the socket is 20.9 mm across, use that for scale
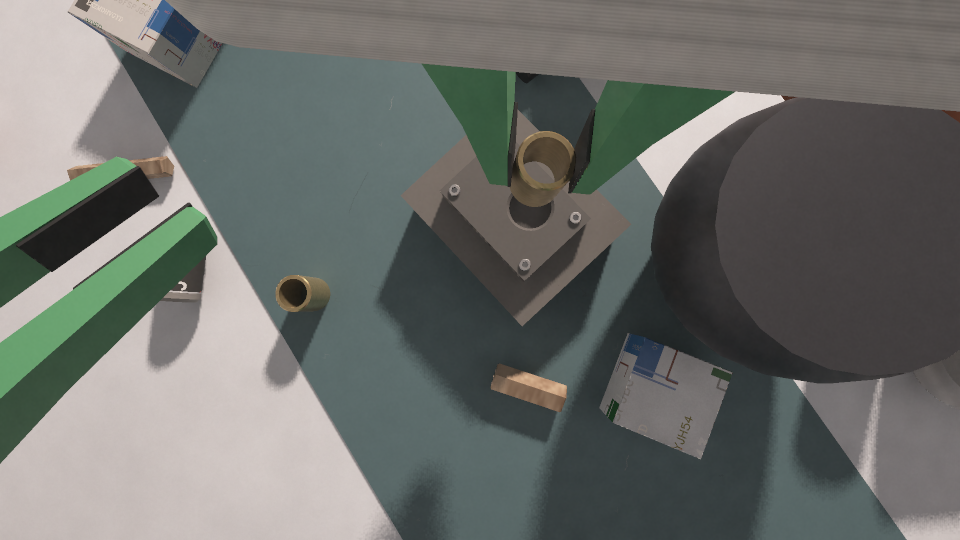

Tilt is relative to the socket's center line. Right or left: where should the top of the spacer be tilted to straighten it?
left
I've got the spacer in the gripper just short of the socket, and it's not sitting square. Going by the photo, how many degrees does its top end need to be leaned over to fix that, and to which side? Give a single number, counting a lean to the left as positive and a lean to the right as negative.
5°
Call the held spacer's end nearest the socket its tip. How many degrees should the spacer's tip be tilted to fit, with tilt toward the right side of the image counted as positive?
5°
